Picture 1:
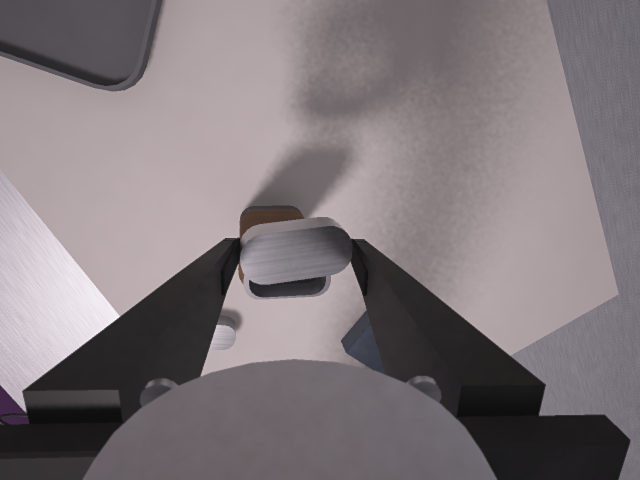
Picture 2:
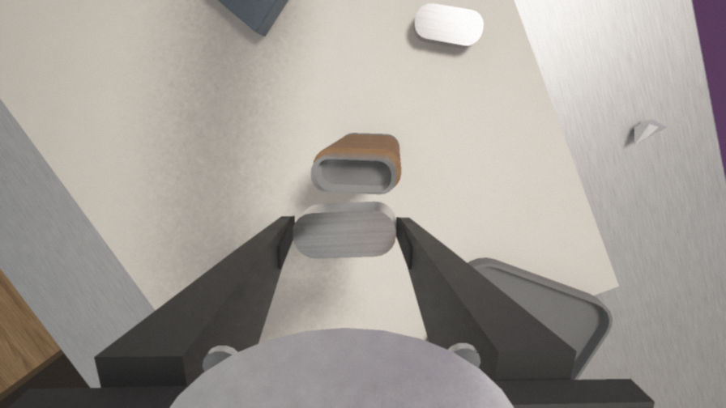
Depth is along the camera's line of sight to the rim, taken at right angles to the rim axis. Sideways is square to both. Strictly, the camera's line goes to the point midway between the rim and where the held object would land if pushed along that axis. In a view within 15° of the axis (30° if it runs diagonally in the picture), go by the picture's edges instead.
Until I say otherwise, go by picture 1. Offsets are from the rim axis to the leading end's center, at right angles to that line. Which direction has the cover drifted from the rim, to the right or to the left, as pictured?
It has drifted to the right.

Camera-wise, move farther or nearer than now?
Farther

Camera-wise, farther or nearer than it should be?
Nearer

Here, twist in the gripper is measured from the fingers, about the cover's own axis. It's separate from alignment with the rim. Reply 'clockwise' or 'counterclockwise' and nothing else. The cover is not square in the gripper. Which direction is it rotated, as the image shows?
counterclockwise

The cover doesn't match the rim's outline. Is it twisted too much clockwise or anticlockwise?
anticlockwise

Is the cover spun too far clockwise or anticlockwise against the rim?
anticlockwise

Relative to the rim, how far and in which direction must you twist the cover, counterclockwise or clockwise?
Twist it 6° clockwise.
